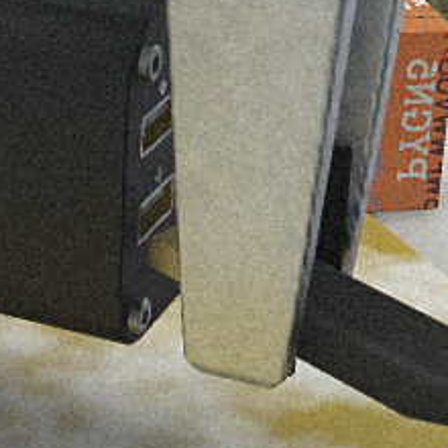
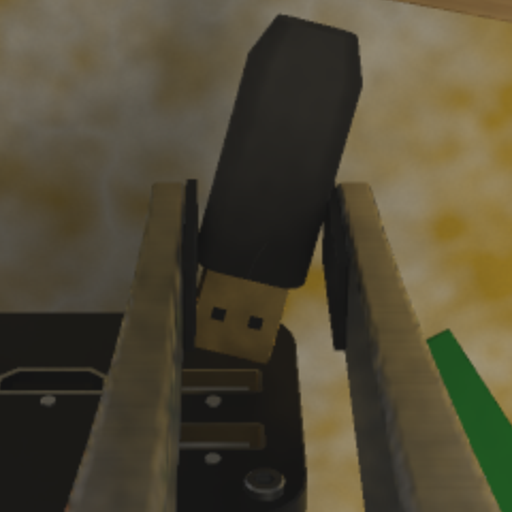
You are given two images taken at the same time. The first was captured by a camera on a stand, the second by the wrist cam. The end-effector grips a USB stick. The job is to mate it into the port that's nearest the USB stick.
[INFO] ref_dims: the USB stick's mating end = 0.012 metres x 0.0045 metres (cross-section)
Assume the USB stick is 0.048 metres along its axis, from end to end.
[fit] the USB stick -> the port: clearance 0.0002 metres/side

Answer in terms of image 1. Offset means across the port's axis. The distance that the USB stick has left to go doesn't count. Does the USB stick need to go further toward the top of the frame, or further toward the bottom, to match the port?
Further toward the top

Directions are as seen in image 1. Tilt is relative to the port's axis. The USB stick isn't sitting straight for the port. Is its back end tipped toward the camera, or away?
Toward

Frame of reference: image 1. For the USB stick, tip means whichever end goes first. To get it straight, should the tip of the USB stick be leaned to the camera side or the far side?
Lean it 10° to the camera side.

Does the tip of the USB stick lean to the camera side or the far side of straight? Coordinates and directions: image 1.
It leans to the far side, by 10°.

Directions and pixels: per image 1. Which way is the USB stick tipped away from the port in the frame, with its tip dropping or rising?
rising

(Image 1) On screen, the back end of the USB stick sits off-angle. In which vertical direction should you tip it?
Up

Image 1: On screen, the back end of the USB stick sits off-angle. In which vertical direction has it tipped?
Down
